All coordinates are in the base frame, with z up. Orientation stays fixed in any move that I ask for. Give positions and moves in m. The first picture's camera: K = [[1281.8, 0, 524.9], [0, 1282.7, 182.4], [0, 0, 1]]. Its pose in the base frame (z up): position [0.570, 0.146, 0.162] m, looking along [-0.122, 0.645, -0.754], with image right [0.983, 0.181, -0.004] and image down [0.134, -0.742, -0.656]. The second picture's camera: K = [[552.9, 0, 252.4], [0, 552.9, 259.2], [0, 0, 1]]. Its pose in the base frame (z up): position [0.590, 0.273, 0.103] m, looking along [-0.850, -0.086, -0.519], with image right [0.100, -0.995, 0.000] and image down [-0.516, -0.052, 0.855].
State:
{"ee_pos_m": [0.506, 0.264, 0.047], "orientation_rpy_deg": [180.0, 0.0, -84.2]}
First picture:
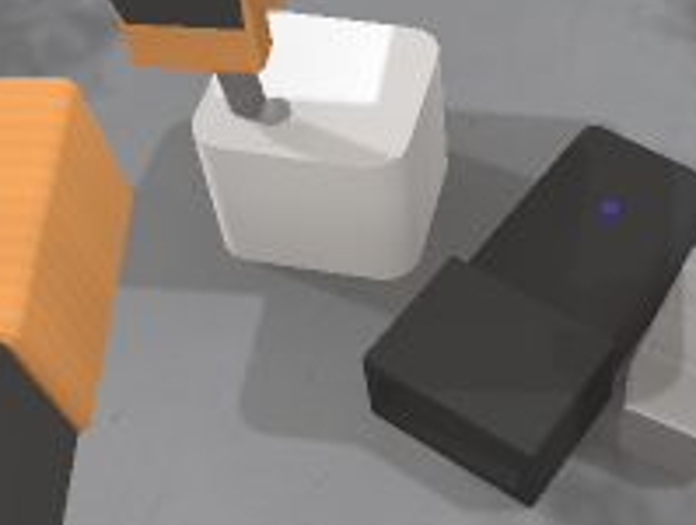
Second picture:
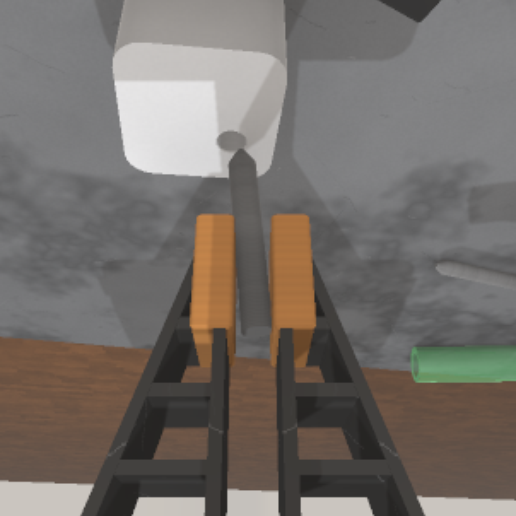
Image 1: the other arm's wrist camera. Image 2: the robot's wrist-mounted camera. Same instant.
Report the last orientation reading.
[180.0, 0.0, -84.2]

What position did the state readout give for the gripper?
[0.506, 0.264, 0.047]

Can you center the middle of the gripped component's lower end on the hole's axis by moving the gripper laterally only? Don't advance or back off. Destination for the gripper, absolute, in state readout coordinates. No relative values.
[0.508, 0.266, 0.047]
